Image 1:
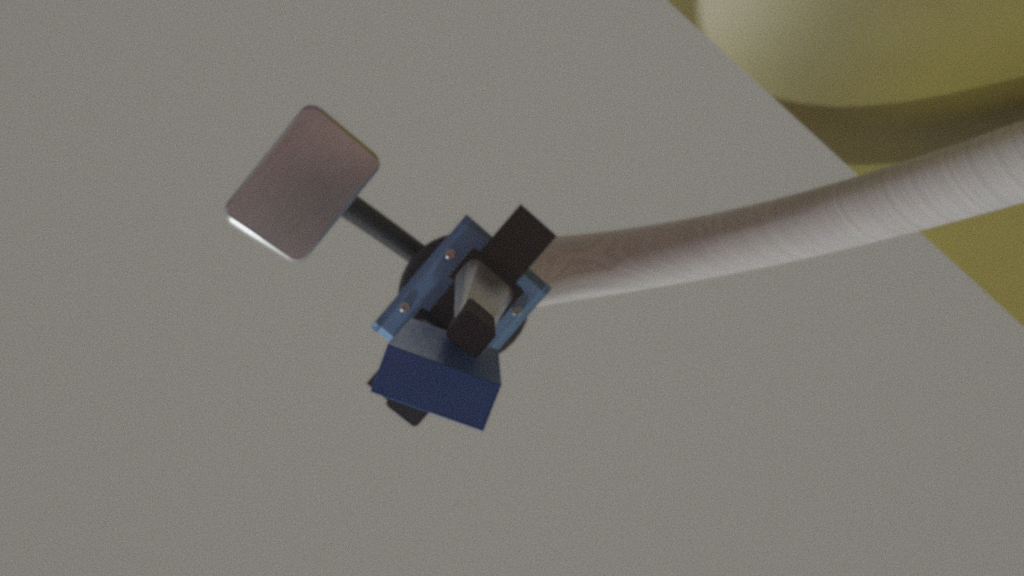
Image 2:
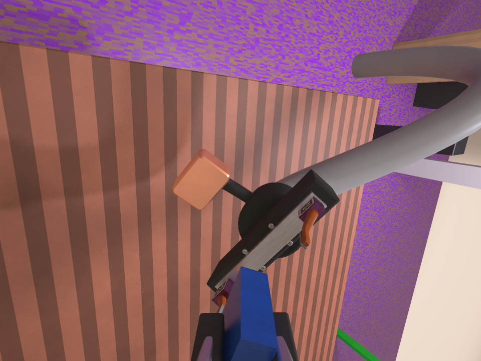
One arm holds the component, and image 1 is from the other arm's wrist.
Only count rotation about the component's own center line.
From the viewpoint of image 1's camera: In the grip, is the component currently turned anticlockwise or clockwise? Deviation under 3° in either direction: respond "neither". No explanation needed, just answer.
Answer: Anticlockwise
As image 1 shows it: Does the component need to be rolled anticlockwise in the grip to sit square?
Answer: No
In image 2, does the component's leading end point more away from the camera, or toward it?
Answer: Away
